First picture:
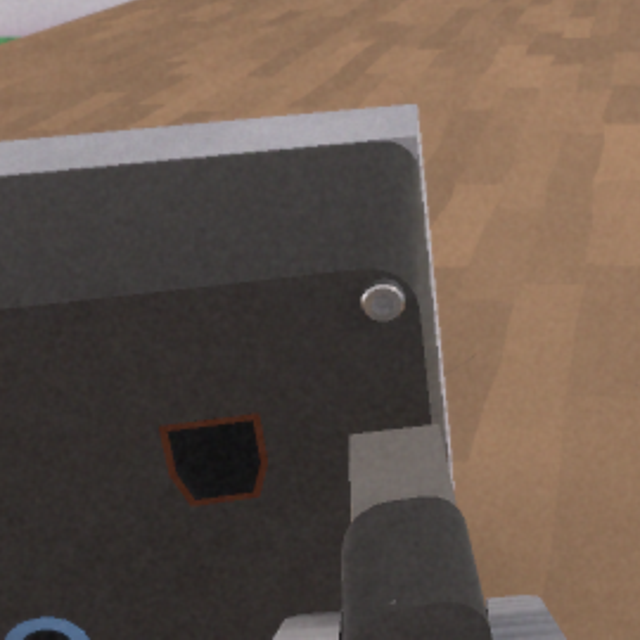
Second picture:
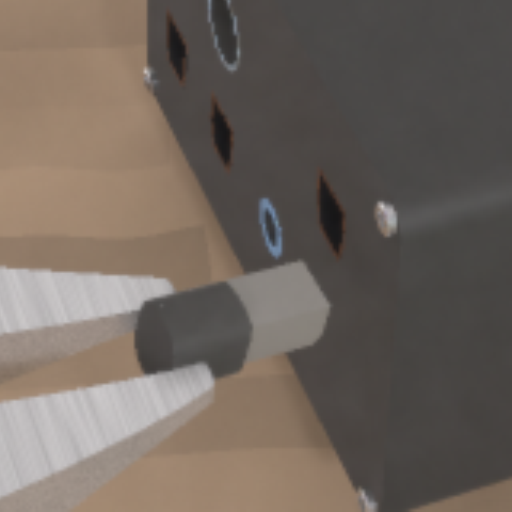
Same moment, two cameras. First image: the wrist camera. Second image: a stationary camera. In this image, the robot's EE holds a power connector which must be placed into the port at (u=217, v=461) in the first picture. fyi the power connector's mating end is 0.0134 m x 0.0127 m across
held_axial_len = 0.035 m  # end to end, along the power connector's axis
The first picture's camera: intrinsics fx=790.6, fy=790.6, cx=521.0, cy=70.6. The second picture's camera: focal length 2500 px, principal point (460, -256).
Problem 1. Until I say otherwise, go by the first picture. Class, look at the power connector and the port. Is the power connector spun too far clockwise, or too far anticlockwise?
clockwise
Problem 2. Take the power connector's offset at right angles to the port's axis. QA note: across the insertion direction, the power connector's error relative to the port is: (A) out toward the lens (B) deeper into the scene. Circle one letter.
A
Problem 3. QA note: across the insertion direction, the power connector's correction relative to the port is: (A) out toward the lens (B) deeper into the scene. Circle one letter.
B
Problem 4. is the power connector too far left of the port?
no
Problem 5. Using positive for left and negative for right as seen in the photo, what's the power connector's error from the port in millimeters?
-26.7 mm
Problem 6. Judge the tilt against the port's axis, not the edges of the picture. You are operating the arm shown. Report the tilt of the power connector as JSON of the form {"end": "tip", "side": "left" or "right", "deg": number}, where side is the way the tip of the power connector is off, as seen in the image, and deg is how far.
{"end": "tip", "side": "left", "deg": 4}
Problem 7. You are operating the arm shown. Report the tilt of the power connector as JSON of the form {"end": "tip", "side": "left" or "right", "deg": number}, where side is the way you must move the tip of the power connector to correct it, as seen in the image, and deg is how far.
{"end": "tip", "side": "right", "deg": 4}
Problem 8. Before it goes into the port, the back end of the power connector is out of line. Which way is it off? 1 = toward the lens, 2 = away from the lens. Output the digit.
1
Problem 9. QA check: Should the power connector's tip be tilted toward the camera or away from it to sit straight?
The tip should be tilted 10° toward the camera.
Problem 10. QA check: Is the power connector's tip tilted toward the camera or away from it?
The tip is tilted 10° away from the camera.
